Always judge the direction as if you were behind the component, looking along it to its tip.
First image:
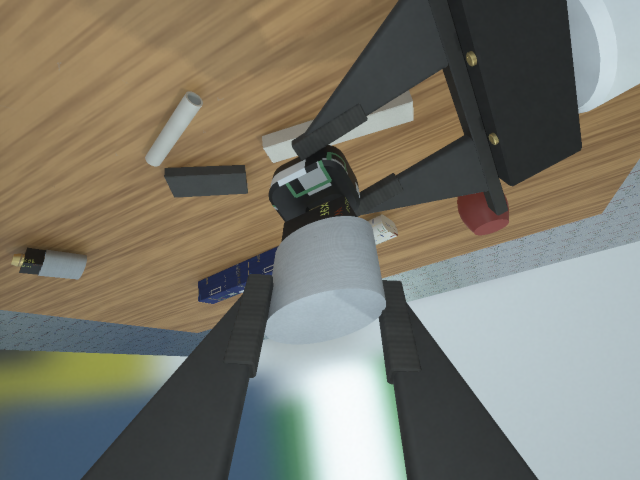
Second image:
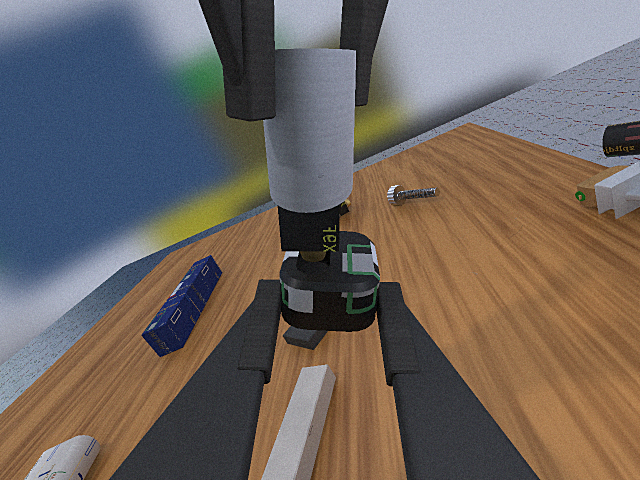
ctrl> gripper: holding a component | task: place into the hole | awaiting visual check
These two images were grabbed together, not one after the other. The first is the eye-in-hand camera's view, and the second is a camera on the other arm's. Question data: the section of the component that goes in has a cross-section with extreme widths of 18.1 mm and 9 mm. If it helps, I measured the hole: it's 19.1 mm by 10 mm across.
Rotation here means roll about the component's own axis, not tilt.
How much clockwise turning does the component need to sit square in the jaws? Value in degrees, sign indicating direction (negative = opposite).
31.4

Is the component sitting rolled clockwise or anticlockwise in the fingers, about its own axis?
anticlockwise

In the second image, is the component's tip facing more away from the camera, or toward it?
away
